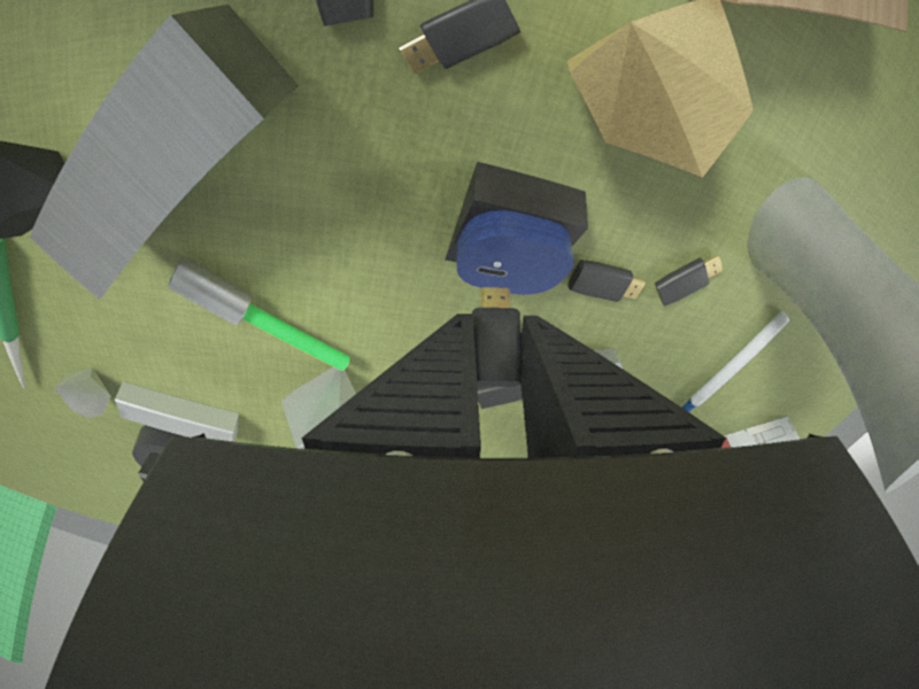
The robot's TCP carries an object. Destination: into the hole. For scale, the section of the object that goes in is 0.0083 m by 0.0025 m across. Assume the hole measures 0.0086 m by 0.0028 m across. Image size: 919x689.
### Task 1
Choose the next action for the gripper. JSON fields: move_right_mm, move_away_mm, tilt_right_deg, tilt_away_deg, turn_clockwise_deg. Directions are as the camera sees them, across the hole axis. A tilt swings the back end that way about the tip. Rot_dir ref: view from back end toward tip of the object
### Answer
{"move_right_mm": -0.8, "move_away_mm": 2.1, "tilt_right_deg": 0, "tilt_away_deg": 0, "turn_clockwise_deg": 16}
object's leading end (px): (495, 289)
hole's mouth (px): (492, 271)
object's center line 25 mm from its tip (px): (496, 374)
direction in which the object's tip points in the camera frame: [0.03, -0.91, 0.41]
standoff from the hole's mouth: 7.3 mm
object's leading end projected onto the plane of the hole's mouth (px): (494, 267)
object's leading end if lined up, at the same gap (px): (492, 293)
